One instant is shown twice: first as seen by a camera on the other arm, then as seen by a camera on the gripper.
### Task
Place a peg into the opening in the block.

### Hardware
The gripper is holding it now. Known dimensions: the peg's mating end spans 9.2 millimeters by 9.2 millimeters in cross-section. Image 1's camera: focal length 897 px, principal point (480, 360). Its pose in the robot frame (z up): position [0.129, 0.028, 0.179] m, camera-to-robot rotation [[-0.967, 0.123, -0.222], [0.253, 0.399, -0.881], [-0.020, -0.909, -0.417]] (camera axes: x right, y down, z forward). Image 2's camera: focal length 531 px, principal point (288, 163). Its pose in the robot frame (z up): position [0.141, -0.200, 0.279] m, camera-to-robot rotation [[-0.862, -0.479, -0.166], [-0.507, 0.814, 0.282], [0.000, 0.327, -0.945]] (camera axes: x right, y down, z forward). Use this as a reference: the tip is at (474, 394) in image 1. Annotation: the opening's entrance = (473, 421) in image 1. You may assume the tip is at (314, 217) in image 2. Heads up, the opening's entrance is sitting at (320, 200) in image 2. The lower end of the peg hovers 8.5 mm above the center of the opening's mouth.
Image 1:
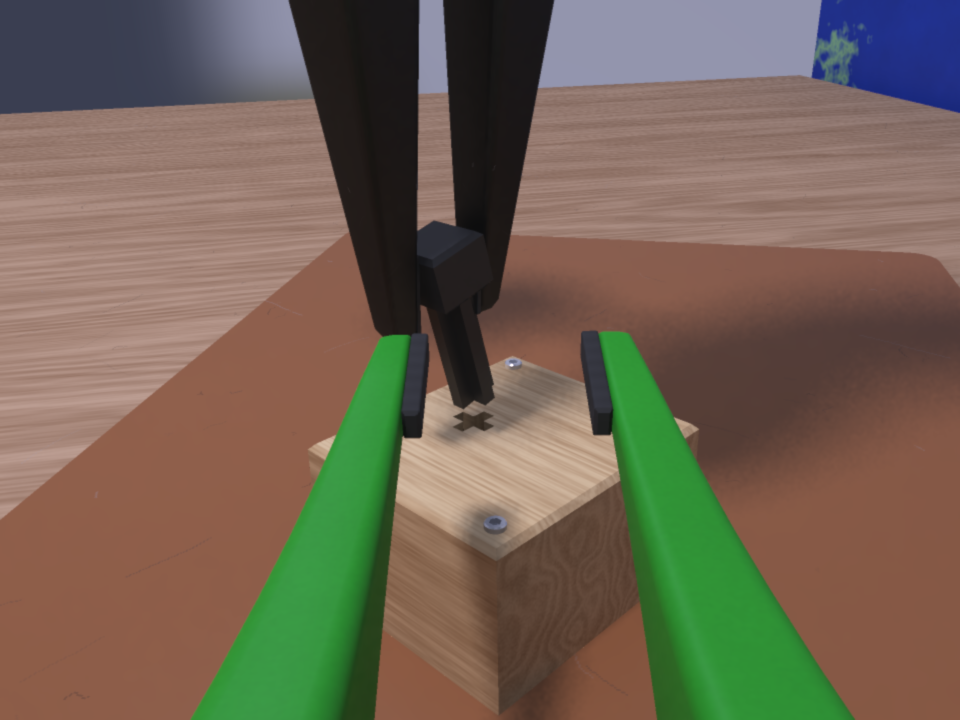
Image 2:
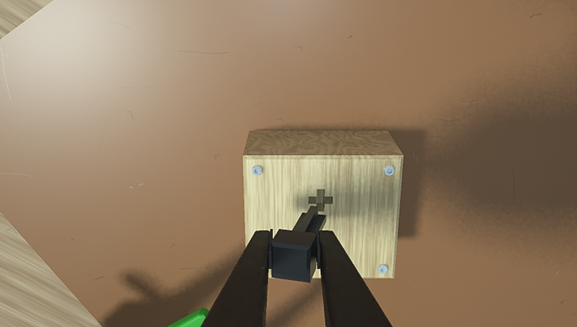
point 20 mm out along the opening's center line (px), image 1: (471, 334)
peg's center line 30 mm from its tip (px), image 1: (440, 269)
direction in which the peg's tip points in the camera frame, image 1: [0.20, 0.80, 0.57]
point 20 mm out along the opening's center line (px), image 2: (323, 222)
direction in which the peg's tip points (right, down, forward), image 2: [0.26, -0.31, 0.91]
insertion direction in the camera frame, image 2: [0.00, -0.33, 0.95]
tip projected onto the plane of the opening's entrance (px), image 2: (313, 208)
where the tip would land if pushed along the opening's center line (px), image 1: (474, 431)
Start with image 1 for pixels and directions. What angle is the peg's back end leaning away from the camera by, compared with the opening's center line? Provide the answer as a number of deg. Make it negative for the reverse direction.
-10
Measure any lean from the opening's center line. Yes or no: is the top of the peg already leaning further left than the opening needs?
yes
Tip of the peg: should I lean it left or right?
Left.
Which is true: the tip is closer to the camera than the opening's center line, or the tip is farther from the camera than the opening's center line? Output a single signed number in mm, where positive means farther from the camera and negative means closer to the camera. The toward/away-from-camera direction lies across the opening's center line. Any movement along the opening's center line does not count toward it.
-4.3
